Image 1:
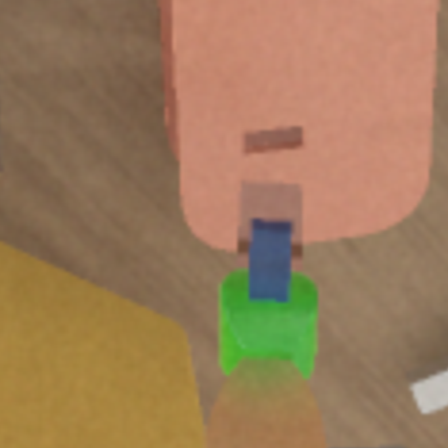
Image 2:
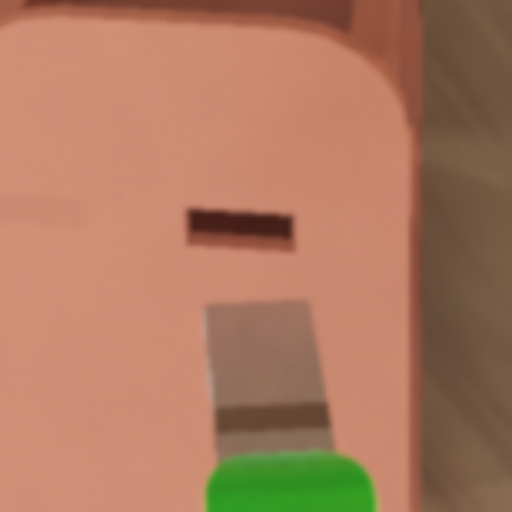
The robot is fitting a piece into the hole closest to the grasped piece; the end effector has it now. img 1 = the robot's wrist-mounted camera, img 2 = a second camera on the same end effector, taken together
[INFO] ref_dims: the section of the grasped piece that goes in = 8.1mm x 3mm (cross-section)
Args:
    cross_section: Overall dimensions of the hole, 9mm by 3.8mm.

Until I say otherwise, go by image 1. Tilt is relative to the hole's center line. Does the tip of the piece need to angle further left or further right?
Further left

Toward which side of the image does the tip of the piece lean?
Right

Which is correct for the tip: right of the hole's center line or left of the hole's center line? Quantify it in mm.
2.7 mm left

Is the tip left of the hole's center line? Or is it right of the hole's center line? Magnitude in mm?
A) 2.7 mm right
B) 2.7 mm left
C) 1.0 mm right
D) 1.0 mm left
B

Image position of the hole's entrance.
(274, 140)

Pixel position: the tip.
(270, 190)

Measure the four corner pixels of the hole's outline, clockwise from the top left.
(243, 133), (304, 125), (304, 147), (243, 155)

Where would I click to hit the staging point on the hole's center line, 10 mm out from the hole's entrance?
(289, 185)

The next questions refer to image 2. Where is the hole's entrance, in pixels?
(239, 230)

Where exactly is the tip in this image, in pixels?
(256, 315)

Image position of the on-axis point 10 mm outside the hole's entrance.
(221, 312)

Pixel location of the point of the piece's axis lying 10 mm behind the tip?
(269, 407)

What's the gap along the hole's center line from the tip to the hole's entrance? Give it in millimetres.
10.3 mm

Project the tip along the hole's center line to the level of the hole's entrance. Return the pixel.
(272, 230)

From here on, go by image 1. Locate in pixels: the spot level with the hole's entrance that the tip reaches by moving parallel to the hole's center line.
(255, 143)
